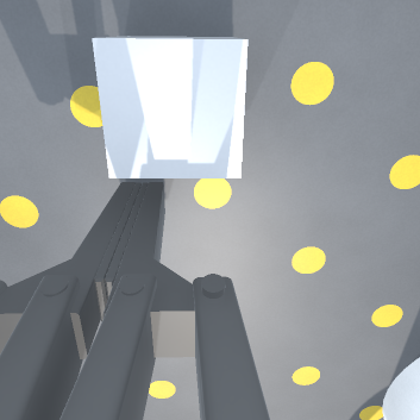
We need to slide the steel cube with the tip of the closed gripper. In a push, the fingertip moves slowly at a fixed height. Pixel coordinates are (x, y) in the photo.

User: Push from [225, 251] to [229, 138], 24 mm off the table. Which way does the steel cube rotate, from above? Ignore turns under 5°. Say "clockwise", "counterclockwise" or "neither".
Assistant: counterclockwise
